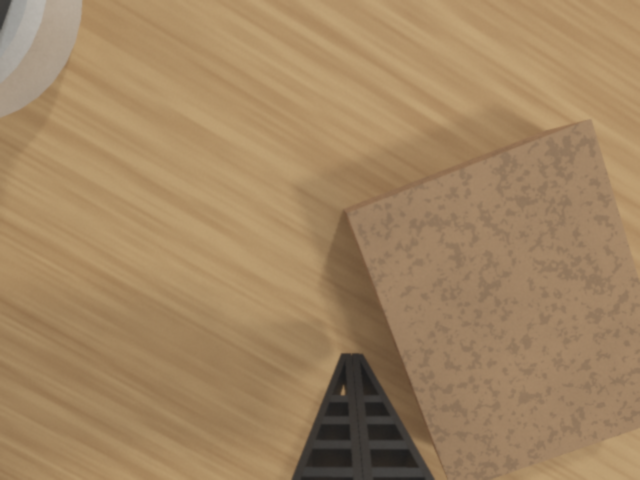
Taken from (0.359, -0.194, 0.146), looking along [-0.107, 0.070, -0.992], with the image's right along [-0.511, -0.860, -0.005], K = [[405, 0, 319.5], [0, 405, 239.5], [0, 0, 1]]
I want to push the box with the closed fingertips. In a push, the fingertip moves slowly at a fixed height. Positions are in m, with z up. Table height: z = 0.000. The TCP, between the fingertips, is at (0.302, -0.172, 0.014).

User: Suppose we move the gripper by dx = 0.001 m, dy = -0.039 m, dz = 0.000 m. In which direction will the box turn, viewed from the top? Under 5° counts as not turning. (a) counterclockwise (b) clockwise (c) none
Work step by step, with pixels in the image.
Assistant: The push goes from (351, 365) to (451, 307).
In the image, it goes mostly right.
The center of mass is at (501, 305).
The push's line passes above the center of mass.
Pushing right, above the center of mass, turns it clockwise.
Answer: b

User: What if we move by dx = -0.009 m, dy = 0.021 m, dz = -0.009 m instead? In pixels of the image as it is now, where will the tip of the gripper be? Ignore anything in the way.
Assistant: (311, 403)

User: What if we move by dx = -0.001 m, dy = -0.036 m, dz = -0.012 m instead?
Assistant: (436, 305)

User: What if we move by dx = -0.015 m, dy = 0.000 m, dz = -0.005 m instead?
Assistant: (371, 394)

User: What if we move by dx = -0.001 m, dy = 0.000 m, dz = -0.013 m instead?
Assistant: (350, 353)
